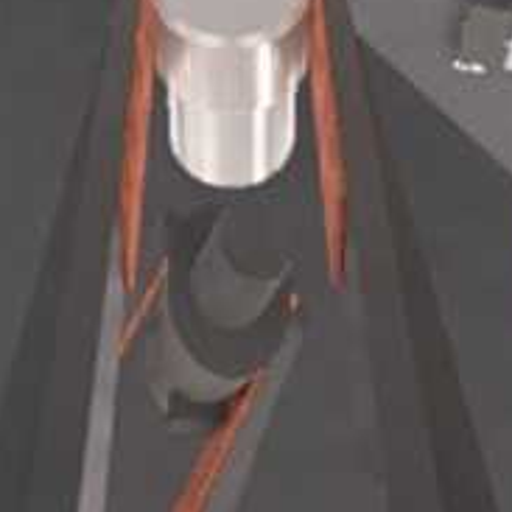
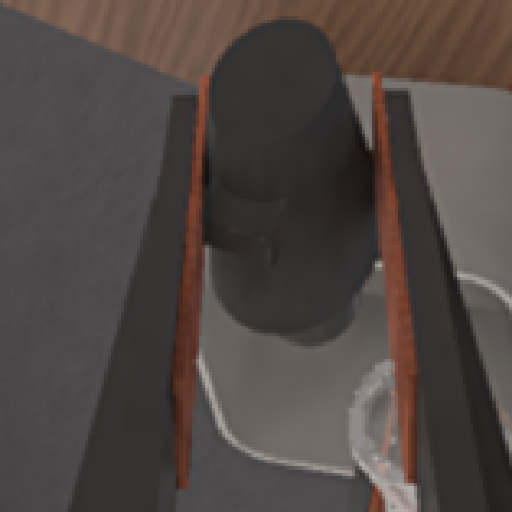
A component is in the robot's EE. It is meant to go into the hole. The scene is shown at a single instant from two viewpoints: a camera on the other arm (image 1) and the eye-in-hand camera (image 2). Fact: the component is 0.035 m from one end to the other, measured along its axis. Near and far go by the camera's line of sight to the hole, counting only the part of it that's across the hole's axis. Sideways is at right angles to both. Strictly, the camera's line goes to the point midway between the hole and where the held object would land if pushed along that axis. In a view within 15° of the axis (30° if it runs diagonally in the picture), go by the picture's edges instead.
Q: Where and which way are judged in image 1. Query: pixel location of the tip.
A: (255, 239)
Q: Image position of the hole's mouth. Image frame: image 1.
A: (232, 132)
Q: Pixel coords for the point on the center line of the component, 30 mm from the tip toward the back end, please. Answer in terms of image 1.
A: (193, 346)
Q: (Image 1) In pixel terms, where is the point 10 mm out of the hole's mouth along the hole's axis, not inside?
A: (232, 190)
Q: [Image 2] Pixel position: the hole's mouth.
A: (407, 414)
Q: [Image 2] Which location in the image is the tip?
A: (311, 300)
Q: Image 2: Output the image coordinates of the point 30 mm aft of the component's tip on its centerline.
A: (278, 112)
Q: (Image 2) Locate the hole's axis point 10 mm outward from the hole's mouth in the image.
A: (372, 369)
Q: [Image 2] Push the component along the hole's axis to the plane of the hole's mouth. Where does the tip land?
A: (388, 397)
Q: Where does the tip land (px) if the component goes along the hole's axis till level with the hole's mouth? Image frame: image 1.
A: (256, 123)
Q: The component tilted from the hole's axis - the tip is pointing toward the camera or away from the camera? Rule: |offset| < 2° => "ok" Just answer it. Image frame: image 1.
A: Toward
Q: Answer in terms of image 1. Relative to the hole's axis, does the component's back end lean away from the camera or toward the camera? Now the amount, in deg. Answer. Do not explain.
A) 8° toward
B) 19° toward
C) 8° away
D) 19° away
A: C
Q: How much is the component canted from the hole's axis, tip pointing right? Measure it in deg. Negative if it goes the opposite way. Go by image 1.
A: +16
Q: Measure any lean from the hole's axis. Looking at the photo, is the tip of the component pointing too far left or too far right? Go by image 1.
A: It's pointing too far right.
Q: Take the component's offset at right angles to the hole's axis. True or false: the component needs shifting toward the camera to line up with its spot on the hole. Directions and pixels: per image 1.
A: True
